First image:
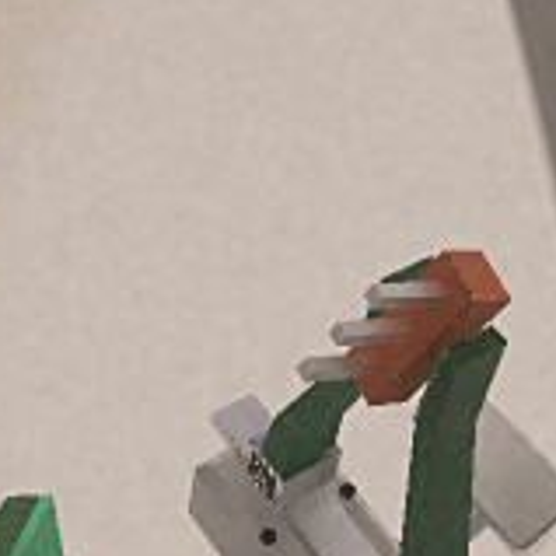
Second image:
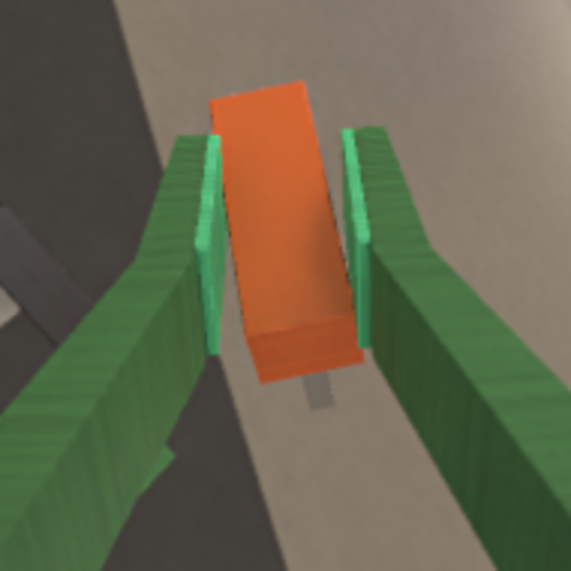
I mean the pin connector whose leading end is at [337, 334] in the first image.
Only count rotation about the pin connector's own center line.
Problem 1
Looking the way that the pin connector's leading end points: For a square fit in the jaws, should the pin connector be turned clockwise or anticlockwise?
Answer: clockwise
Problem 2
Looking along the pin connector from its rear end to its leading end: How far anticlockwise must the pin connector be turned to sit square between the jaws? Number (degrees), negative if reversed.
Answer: -7
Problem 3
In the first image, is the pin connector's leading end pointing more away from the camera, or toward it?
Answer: toward
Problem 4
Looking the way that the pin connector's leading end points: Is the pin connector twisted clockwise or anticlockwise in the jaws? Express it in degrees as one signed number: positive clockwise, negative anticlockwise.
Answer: -7
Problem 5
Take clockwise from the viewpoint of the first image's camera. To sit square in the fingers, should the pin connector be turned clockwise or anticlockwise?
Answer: anticlockwise
